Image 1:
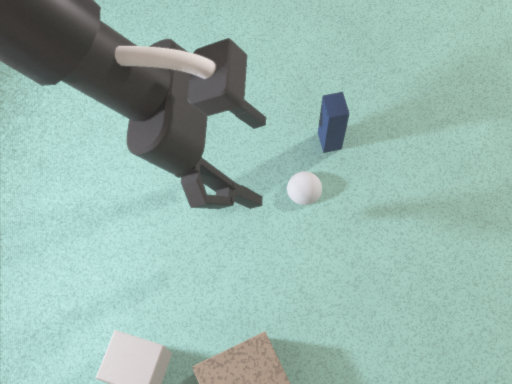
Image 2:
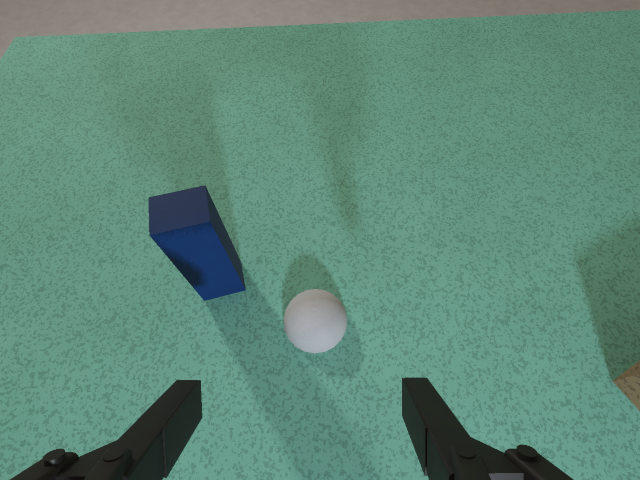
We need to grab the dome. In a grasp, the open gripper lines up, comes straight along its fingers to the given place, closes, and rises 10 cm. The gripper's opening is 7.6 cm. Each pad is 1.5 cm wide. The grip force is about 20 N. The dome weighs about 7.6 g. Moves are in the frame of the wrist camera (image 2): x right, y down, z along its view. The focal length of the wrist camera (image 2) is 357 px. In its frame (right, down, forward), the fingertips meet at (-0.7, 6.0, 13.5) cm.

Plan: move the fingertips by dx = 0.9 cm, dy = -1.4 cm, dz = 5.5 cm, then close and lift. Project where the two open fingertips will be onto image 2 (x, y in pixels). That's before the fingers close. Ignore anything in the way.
(252, 327) and (394, 325)

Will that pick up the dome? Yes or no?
No

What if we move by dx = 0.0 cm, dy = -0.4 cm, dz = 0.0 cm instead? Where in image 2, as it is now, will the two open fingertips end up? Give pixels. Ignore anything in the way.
(201, 387) and (401, 384)

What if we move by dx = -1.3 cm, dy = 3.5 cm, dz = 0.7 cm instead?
(174, 478) and (363, 477)
